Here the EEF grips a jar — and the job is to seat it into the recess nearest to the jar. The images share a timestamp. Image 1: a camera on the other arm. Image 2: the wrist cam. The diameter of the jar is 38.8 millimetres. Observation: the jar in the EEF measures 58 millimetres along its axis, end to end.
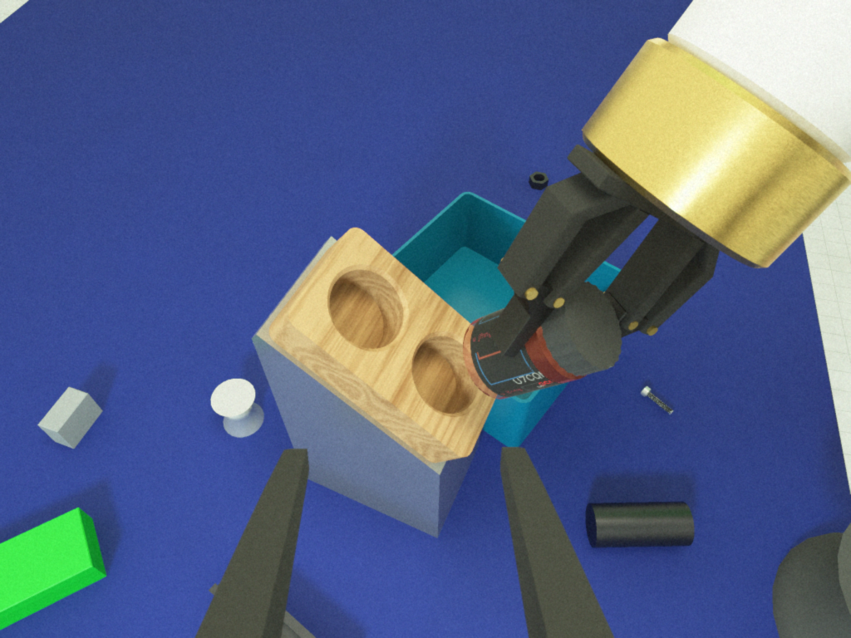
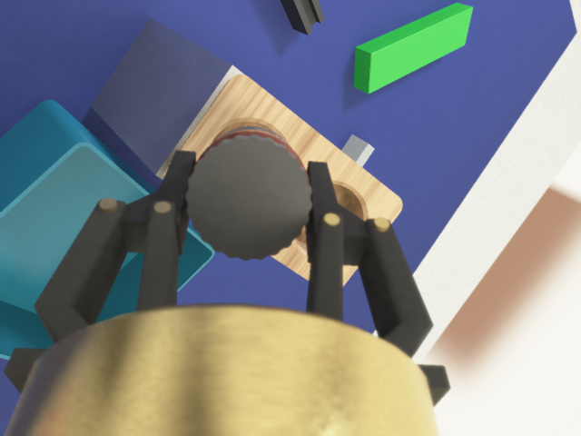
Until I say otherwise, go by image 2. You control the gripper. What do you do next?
Tilt the jar's back end 7° to the right, pivoting on its leading end. Shift the jar 0.2 cm to the right. Then slide it straight in.
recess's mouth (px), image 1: (449, 373)
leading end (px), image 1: (490, 358)
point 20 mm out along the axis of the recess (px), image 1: (472, 363)
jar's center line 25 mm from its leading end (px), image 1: (531, 345)
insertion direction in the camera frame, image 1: [-0.54, 0.29, 0.79]
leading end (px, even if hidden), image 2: (251, 172)
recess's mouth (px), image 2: (248, 163)
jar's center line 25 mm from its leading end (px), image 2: (250, 182)
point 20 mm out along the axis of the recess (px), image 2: (252, 169)
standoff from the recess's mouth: 3.1 cm
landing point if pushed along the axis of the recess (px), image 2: (244, 163)
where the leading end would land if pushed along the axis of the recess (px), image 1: (452, 373)

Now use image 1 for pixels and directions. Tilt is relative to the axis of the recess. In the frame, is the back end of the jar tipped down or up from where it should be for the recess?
down

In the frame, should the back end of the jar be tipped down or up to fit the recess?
up
